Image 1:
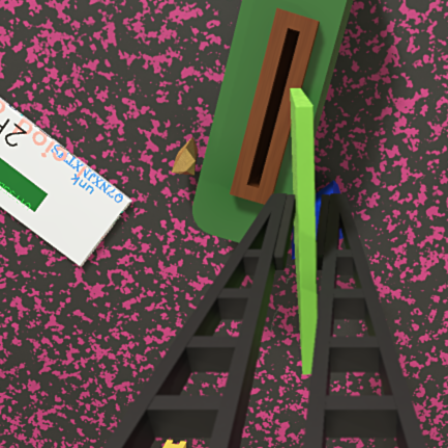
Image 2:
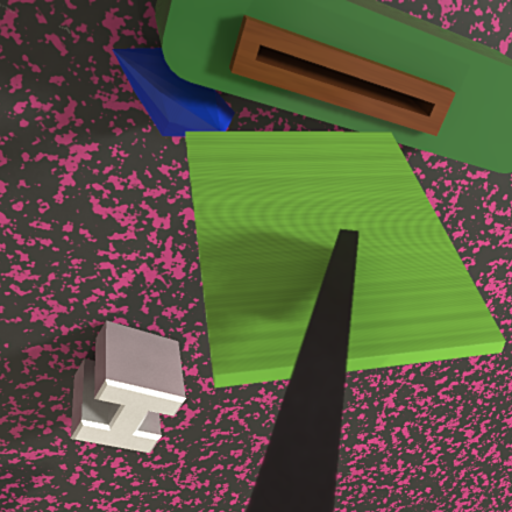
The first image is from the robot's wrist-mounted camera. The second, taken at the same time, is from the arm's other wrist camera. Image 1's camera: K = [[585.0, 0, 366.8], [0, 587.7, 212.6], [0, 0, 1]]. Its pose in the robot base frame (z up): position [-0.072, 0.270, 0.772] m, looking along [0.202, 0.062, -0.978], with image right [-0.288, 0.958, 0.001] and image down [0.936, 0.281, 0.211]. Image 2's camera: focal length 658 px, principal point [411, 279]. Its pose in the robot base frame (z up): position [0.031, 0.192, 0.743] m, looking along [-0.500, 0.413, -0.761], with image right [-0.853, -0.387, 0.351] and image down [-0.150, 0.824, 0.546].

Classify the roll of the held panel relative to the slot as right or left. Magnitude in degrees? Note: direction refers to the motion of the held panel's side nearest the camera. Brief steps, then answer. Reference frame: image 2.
Across its leading end, its midline runs from [185, 136] to [390, 136]
Matched to the slot, that would run from [188, 108] to [382, 160]
So it's rolled about 17° left
Final answer: left, 17°

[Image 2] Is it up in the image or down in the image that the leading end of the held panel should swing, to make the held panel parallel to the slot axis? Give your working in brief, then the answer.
Leading end at [293, 136]
50 mm back along its center line: [326, 235]
If it were straight, that would be at [335, 211]
The difference has a component of 22.2 px down in the image
At about 3.38 px/mm, that's 22.2 / 3.38 = 6.6 mm
Its back end leans asin(6.6 / 50) = 8° that way, so its leading end points up in the image
Final answer: down

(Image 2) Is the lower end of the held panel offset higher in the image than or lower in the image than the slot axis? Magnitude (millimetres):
lower, 8.2 mm
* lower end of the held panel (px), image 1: [297, 173]
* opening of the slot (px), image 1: [272, 110]
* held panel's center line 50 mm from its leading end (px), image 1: [301, 203]
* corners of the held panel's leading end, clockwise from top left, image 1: [290, 88], [300, 88], [304, 252], [294, 253]
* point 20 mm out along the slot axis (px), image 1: [264, 112]
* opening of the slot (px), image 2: [351, 83]
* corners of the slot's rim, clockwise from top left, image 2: [260, 44], [435, 103], [429, 117], [255, 60]
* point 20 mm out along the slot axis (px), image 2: [369, 104]
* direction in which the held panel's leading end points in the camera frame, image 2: [-0.30, -0.66, 0.69]
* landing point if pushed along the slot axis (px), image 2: [281, 116]
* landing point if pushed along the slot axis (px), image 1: [302, 167]

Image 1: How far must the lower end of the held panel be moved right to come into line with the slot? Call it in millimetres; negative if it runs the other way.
-11.4

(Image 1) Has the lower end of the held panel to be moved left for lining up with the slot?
yes
